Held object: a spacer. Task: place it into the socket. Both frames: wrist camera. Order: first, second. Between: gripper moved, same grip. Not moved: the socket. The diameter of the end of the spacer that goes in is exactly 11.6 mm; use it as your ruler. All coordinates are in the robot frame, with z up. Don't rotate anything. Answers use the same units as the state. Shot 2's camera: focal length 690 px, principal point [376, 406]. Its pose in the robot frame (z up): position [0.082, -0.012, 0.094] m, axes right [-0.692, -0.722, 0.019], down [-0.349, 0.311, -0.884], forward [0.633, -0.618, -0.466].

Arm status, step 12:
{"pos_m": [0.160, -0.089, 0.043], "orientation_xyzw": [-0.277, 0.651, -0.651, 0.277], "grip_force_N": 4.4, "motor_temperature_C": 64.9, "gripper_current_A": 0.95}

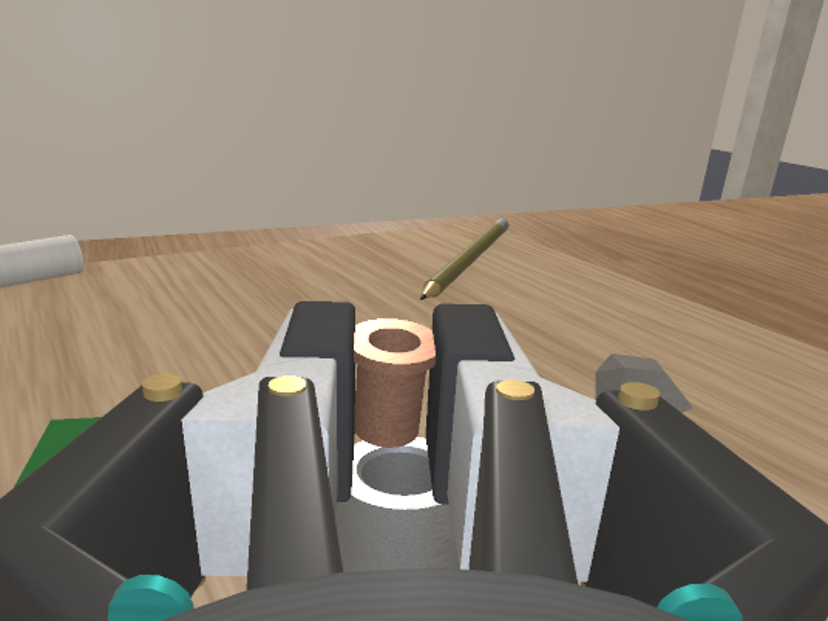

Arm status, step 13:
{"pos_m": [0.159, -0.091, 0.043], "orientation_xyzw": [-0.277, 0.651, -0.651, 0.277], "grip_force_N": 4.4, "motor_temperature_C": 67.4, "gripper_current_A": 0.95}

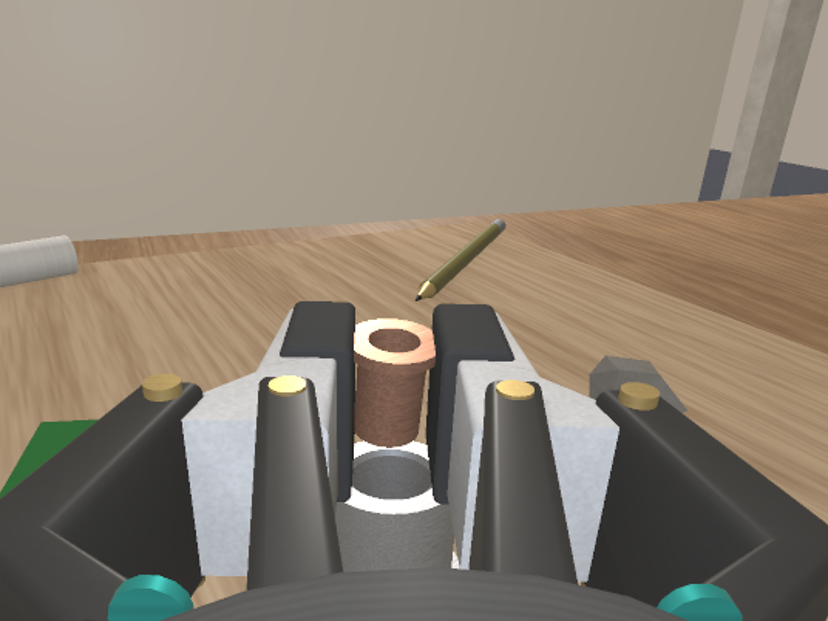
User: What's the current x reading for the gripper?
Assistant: 0.159 m

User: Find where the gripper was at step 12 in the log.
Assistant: [0.160, -0.089, 0.043]

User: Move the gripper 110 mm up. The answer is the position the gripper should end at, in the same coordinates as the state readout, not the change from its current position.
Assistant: [0.159, -0.091, 0.153]

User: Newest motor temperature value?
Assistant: 67.4 C
